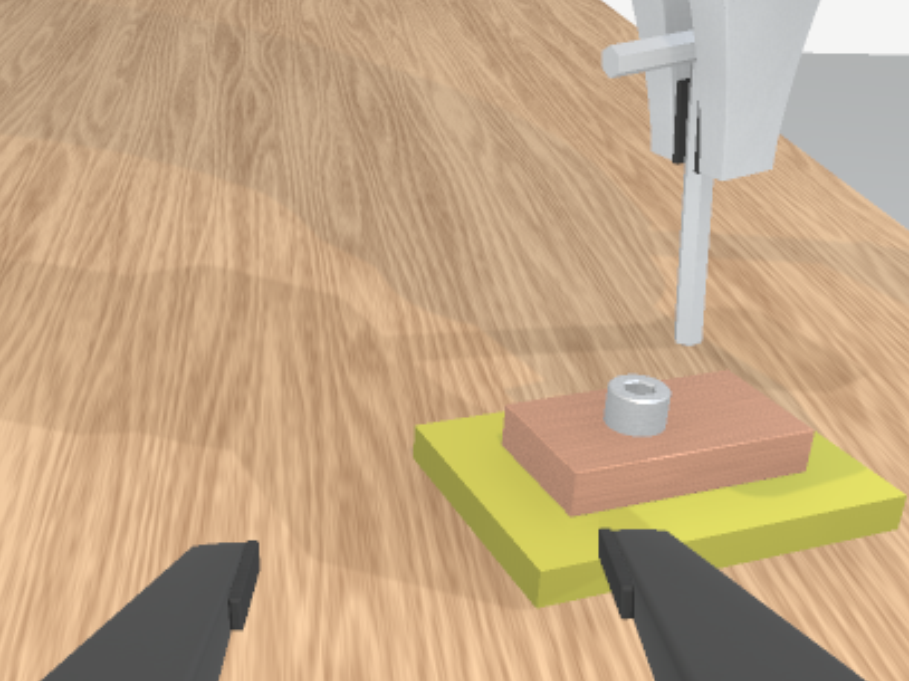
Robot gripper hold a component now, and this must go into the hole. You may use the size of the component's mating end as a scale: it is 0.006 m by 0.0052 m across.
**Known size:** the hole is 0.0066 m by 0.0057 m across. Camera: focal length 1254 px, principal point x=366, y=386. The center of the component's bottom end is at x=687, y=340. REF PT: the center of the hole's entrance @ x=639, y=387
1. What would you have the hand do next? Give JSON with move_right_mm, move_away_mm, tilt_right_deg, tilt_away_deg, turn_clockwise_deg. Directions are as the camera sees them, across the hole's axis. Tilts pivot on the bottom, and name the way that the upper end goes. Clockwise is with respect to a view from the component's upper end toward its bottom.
{"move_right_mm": -8.2, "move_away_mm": -5.8, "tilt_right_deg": 5, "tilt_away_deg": 3, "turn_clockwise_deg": 4}
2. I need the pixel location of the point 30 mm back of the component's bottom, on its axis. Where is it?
x=696, y=204
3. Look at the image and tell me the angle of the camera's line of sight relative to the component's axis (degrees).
64 degrees
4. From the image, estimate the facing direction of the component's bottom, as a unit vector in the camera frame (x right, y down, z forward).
[0.06, 0.88, 0.47]
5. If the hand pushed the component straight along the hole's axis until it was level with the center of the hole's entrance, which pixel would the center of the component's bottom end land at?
x=681, y=381
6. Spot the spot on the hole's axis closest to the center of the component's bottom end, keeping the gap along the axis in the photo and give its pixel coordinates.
x=645, y=346
